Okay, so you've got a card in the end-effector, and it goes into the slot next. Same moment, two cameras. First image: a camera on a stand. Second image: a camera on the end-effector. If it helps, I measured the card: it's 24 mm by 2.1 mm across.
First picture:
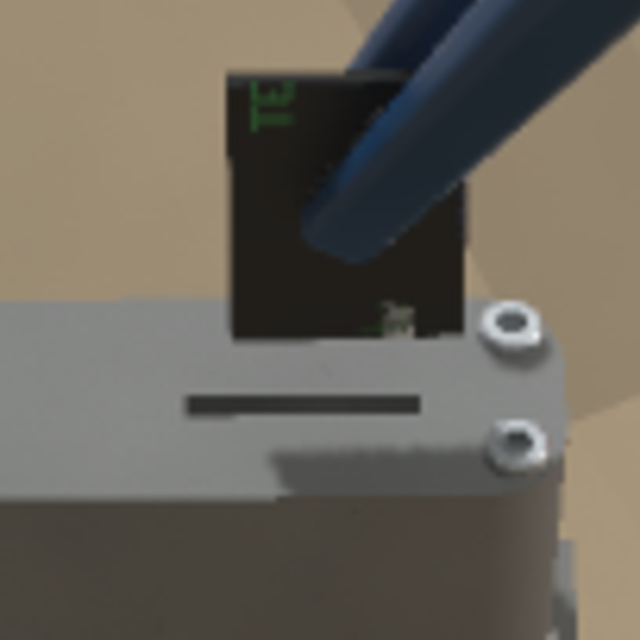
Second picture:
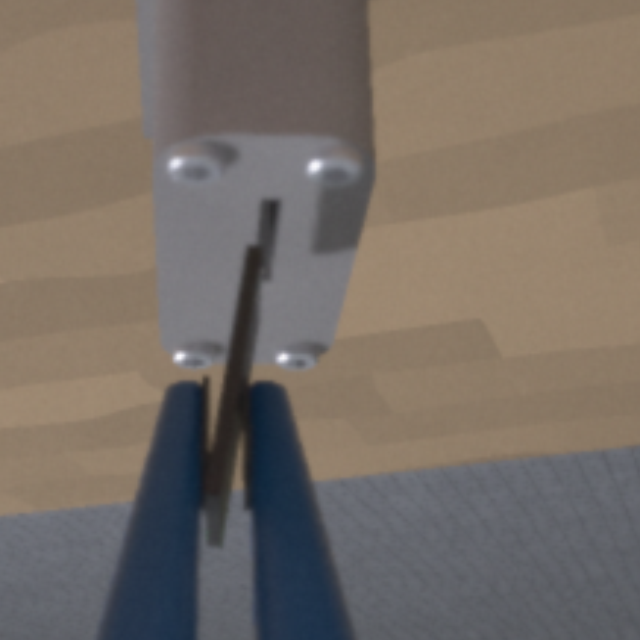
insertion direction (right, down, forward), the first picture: [0.02, 0.57, 0.82]
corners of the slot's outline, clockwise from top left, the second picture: (261, 198), (282, 198), (271, 282), (252, 281)
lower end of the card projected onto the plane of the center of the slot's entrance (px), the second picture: (252, 227)
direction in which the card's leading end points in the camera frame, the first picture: [0.02, 0.69, 0.72]
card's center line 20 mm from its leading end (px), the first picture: (347, 176)

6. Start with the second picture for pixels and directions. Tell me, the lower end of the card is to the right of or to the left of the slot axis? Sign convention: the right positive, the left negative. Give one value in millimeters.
-1.8
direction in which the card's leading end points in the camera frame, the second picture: [0.16, -0.91, 0.38]
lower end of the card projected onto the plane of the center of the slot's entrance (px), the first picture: (345, 390)
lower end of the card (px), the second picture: (253, 286)
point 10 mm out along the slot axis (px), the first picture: (303, 340)

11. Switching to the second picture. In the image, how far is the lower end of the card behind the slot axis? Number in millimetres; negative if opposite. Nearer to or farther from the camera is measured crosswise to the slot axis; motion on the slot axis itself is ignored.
-4.6

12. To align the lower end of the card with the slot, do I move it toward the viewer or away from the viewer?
away
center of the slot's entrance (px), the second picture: (266, 242)
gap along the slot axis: 8.6 mm
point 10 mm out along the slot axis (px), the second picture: (267, 310)
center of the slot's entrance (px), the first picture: (303, 405)

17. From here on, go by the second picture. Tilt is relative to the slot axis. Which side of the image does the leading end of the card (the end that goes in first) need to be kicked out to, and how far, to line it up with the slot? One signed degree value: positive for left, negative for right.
9°

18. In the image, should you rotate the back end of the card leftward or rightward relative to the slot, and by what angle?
Rightward, 9°
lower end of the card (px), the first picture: (346, 334)
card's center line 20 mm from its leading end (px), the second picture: (229, 430)
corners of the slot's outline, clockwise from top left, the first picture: (185, 395), (420, 394), (421, 414), (185, 415)

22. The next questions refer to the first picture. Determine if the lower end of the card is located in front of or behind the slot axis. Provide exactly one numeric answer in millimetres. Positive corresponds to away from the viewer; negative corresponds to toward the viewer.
2.1

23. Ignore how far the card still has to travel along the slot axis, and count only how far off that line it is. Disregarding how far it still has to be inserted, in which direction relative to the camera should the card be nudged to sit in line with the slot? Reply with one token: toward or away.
toward
